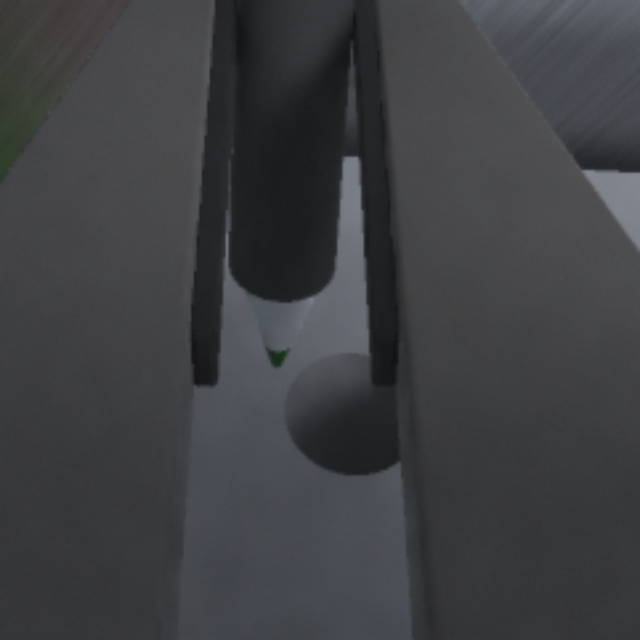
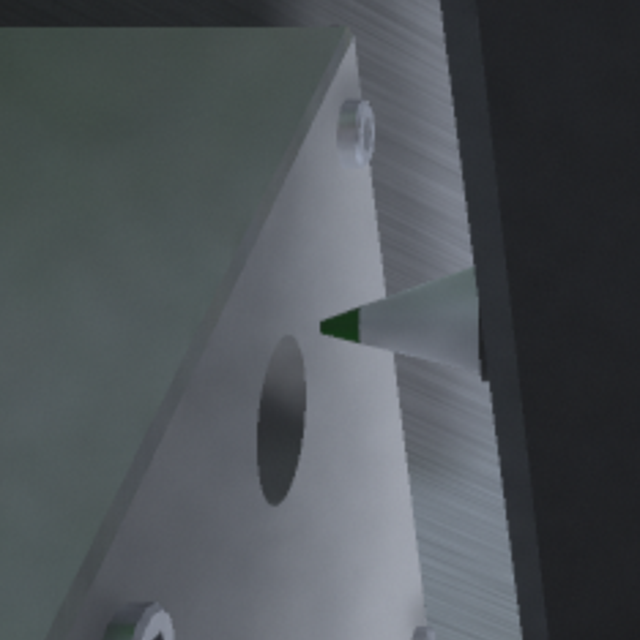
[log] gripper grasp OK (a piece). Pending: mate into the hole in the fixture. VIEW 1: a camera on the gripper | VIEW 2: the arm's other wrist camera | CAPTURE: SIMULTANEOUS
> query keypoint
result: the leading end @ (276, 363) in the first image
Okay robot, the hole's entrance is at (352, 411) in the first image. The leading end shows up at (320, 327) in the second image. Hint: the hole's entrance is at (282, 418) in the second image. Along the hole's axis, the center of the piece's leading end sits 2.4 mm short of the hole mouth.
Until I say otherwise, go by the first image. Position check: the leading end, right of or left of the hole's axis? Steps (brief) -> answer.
Leading end at (276, 363), hole at (352, 411)
Gap along the axis ≈ 2.4 mm
Pushed straight in, it lands at (276, 387)
Its miss has a component of 77.3 px left
Scale that way ≈ 14.35 px/mm
Offset = 77.3 / 14.35 = 5.4 mm
=> left

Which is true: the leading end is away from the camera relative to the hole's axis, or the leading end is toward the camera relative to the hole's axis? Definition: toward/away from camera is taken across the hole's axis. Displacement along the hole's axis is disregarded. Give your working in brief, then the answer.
The first image: leading end at (276, 363), hole at (352, 411)
The second image: leading end at (320, 327), hole at (282, 418)
Let g be the gap along the axis, d the offset away from the first image's camera, and s the offset to the right in the first image
s ≈ -5.4 mm
In the first image it looks 2.5 mm out along the axis: 0.61 g + 0.79 d + 0.03 s = 2.5
In the second image it looks 1.6 mm out along the axis: 0.96 g + 0.19 d + 0.18 s = 1.6
Solving: g = 2.4 mm, d = 1.5 mm
=> away

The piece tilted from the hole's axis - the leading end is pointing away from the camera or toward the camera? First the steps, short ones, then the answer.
Leading end at (276, 363)
20 mm back along its center line: (289, 124)
If it were straight, that would be at (281, 142)
The difference has a component of 19.1 px away from the camera
At about 11.06 px/mm, that's 19.1 / 11.06 = 1.7 mm
Its tail end leans asin(1.7 / 20) = 5° that way, so its leading end points toward the camera
=> toward
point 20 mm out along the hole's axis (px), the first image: (365, 193)
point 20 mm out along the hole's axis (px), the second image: (633, 409)
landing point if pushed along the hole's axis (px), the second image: (277, 328)

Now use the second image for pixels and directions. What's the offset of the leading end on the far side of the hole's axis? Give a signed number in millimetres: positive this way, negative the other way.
-2.4

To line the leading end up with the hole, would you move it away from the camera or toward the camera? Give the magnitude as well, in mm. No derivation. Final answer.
2.4 mm away
